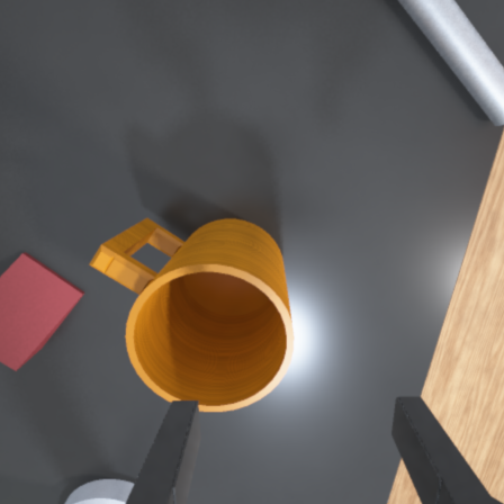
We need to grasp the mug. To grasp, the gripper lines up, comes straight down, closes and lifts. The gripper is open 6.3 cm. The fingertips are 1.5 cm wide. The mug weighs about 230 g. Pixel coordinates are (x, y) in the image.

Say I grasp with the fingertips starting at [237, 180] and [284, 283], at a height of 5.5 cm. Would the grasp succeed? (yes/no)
no
